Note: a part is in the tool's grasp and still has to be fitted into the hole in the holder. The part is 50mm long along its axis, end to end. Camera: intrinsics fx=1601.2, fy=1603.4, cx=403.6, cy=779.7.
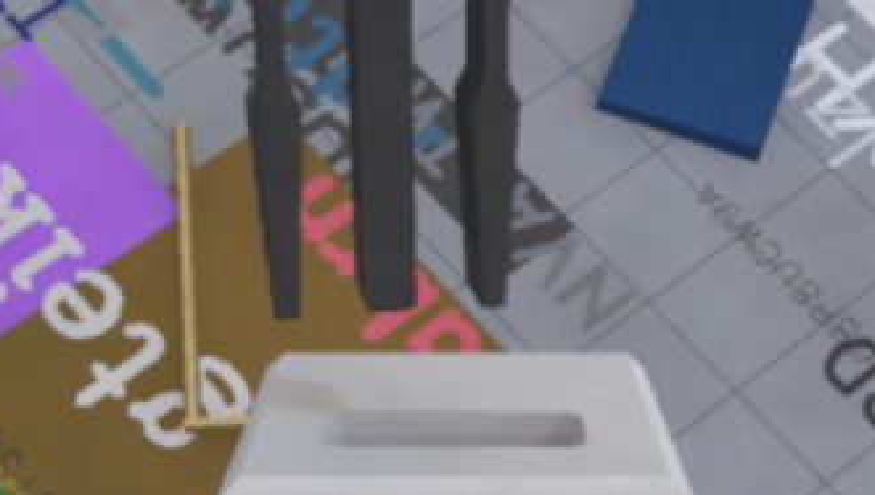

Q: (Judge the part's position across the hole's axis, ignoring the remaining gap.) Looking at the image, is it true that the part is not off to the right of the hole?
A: Yes
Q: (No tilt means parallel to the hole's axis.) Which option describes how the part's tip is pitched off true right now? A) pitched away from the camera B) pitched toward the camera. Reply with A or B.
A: A
